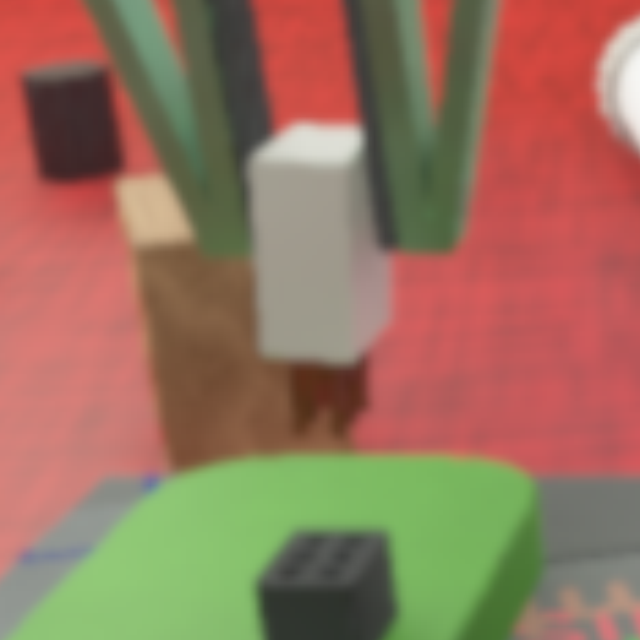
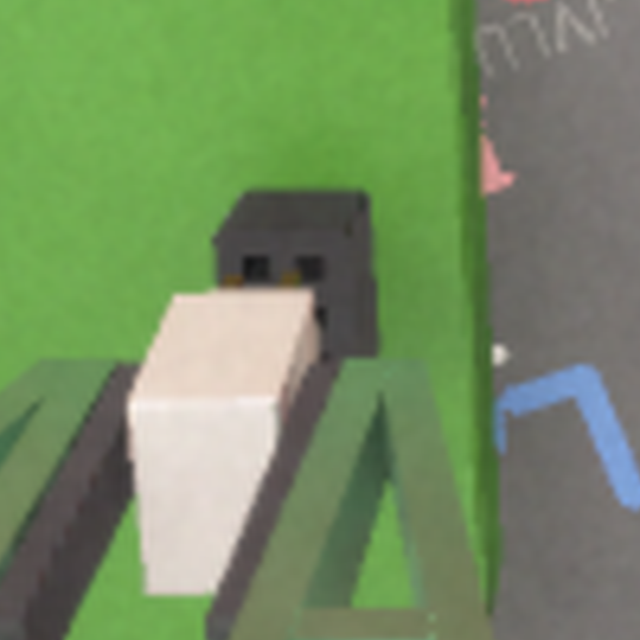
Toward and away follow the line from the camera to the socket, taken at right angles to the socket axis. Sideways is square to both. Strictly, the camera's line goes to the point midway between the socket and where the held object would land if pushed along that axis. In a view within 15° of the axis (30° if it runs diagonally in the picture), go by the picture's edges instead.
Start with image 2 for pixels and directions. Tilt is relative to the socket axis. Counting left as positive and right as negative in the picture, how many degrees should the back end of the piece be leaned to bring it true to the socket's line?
4°

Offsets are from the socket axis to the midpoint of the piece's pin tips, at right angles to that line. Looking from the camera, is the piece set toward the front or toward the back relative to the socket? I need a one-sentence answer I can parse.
It is set toward the front.

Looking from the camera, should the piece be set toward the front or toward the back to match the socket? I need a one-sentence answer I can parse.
It should be set toward the back.

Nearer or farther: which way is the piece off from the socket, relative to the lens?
Nearer
